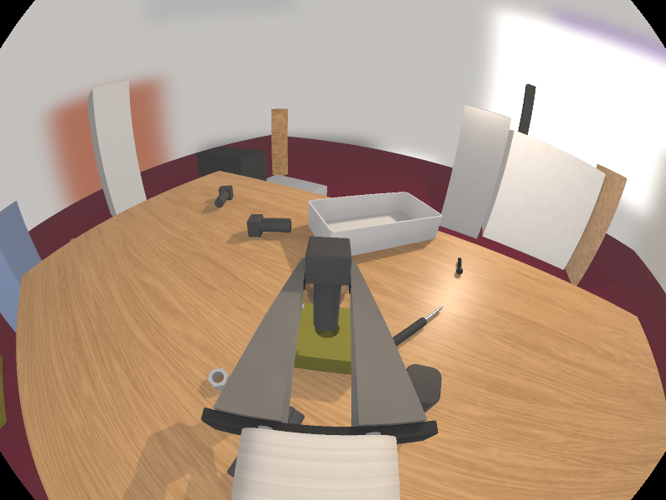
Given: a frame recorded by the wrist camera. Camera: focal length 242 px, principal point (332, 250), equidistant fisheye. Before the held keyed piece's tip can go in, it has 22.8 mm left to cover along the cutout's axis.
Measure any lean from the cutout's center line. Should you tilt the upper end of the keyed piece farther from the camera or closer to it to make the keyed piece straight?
closer
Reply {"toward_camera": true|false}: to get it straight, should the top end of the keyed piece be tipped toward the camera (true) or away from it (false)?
{"toward_camera": true}
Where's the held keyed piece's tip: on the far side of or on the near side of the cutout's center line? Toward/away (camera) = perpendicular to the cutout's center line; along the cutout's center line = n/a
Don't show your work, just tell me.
near side
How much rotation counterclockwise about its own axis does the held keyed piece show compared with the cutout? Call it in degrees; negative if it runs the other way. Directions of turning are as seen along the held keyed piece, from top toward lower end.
5
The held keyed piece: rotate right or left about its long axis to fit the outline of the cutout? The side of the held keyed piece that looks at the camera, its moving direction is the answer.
left
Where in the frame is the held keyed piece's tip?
(325, 322)
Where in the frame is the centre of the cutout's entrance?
(327, 328)
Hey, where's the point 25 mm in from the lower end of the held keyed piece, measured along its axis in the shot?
(326, 296)
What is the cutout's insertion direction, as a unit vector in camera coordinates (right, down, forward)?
[-0.06, 0.82, 0.57]
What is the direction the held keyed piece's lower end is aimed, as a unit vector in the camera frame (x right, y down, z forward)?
[-0.05, 0.88, 0.47]
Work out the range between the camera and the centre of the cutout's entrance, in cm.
20.6 cm
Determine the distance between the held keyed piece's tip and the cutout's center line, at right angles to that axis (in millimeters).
12.2
